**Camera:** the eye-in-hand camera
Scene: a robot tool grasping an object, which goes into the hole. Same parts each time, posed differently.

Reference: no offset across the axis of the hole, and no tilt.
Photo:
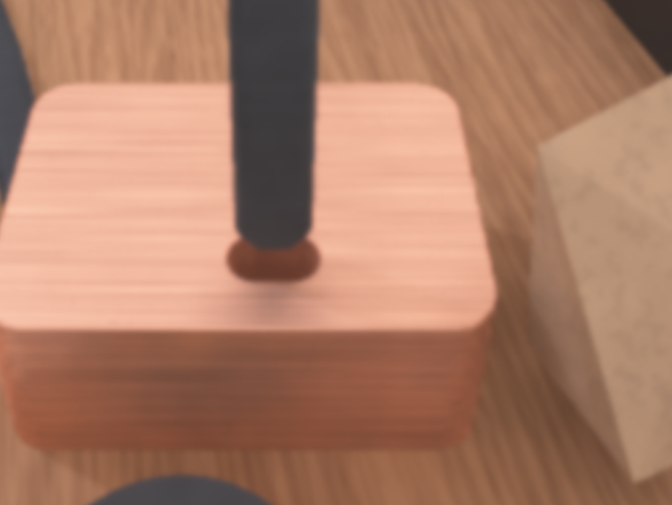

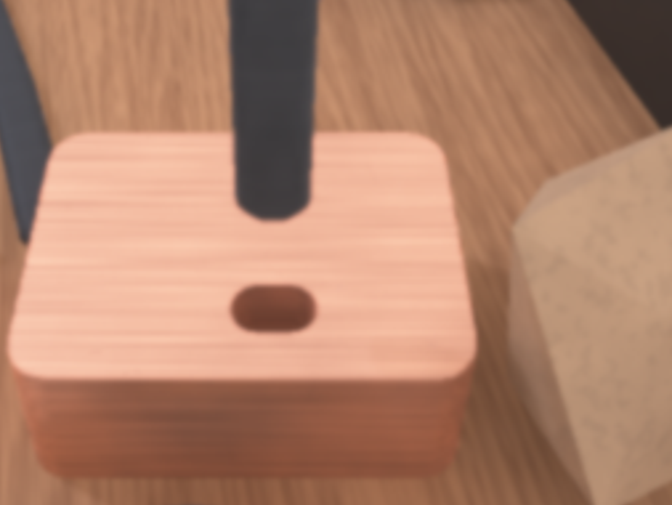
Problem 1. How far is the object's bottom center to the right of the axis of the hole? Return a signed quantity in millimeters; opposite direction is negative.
-0.2

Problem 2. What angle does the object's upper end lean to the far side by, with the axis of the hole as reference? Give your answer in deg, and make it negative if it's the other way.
-3

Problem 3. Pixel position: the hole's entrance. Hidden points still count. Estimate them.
(273, 308)

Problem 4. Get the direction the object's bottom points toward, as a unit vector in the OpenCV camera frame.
[0.00, 0.76, 0.65]
